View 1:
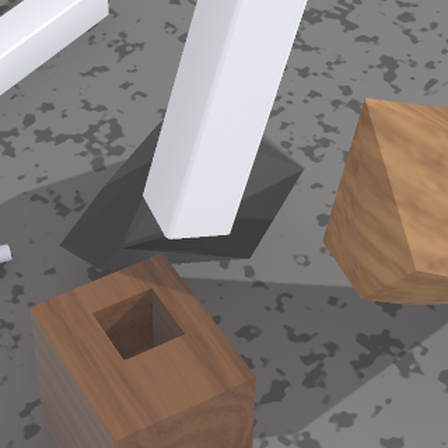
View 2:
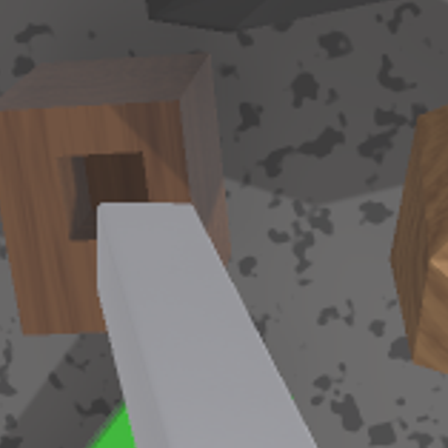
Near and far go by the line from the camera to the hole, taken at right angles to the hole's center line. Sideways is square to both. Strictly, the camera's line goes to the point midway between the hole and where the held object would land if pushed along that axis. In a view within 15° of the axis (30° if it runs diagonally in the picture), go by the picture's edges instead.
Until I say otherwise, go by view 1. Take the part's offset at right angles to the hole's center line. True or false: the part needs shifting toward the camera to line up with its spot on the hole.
True

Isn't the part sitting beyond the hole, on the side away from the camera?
Yes

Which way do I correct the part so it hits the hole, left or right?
left

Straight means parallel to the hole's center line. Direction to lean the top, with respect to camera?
Toward the camera.

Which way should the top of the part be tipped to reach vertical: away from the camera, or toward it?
toward

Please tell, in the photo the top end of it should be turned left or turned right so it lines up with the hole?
left

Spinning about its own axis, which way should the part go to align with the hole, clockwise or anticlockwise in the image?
It should go anticlockwise.
